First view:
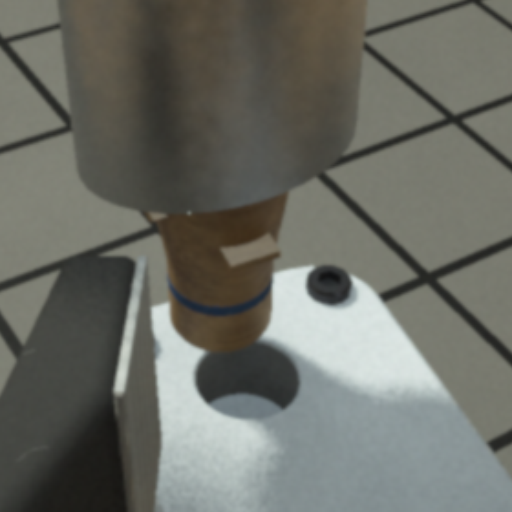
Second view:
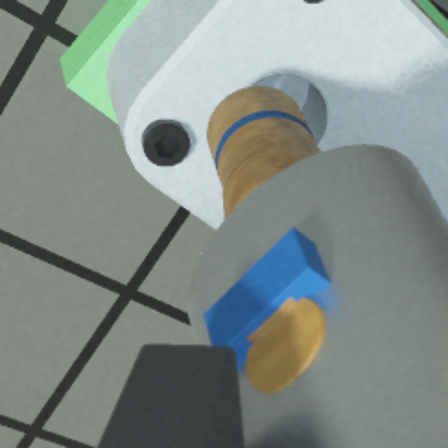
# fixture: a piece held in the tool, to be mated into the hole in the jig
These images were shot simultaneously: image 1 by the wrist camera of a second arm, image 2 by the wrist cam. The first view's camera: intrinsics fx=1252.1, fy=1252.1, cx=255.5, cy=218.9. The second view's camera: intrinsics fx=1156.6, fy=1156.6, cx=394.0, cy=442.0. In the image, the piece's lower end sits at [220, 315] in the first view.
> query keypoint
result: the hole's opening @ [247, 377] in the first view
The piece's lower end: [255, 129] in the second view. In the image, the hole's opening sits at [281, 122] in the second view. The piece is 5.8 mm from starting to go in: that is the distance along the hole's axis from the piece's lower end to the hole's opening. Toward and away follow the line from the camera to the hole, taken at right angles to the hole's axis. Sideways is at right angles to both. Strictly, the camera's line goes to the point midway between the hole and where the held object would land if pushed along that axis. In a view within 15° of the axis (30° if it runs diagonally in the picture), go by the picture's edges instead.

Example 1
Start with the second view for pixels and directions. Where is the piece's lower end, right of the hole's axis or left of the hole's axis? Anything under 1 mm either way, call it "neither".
Left

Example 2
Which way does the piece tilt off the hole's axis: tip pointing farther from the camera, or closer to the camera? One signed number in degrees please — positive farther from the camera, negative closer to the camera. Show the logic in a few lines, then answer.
If it were straight, the piece would be seen about 29° from end-on
It's seen about 31° from end-on
Its rear end leans 31 - 29 = 2° farther from the camera, so its tip points closer to the camera
Final answer: -2

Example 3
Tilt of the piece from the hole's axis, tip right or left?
Right

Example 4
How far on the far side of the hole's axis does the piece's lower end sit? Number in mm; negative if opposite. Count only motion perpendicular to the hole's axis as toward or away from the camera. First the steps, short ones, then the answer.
The second view: tip at [255, 129], hole at [281, 122]
The first view: tip at [220, 315], hole at [247, 377]
Let g be the gap along the axis, d the offset away from the second view's camera, and s the offset to the right in the second view
s ≈ -3.0 mm
In the second view it looks -0.7 mm out along the axis: 0.48 g + 0.88 d + 0.02 s = -0.7
In the first view it looks 6.5 mm out along the axis: 0.67 g - 0.74 d + 0.08 s = 6.5
Solving: g = 5.8 mm, d = -3.9 mm
Final answer: -3.9

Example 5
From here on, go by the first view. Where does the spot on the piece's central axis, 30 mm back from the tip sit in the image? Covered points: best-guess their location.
[218, 96]

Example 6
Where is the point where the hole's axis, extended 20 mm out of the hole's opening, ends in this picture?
[257, 242]

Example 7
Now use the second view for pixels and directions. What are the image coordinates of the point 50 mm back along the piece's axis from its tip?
[375, 432]

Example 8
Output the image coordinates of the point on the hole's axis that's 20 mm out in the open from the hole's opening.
[326, 206]

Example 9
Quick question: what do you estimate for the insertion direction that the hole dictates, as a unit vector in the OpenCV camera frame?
[-0.31, -0.64, 0.71]

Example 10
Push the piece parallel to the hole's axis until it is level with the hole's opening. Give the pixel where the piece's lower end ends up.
[244, 107]

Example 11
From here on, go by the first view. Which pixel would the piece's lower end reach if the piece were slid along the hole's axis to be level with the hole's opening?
[218, 351]

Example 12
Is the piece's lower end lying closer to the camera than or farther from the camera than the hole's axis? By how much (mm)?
Farther, 3.6 mm
